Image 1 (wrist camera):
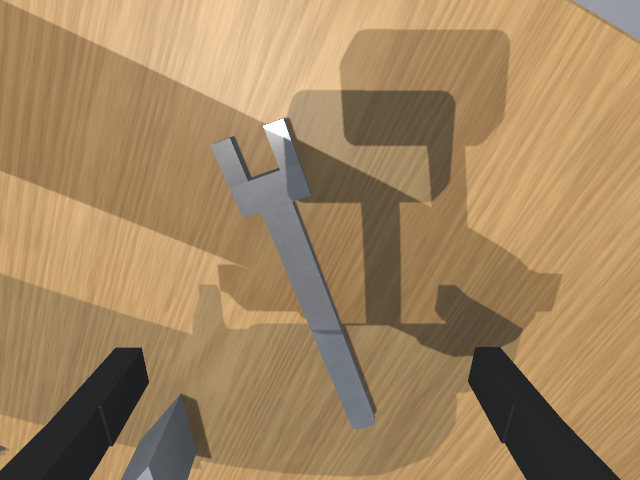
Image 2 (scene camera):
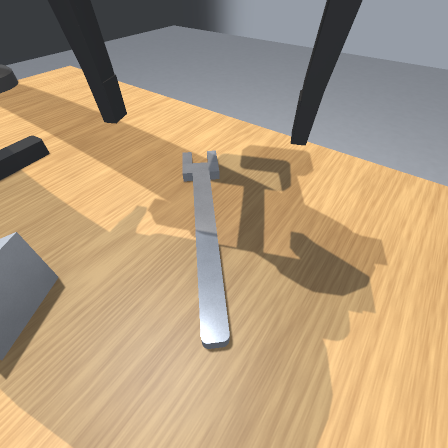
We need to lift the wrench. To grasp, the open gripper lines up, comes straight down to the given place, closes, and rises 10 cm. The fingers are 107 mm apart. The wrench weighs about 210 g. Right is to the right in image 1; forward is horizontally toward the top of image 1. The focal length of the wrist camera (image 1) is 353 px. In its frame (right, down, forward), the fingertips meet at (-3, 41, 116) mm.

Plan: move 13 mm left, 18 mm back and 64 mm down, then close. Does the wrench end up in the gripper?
Yes
